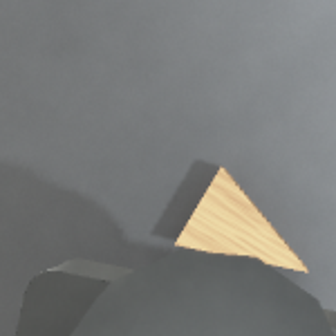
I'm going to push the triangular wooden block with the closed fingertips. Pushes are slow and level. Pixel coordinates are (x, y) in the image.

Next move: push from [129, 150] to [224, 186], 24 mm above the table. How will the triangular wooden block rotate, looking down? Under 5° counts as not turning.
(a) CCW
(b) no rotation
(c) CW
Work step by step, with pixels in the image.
In the image, it goes mostly right.
The center of mass is at [235, 226].
The push's line passes above the center of mass.
Pushing right, above the center of mass, turns it clockwise.
Answer: c
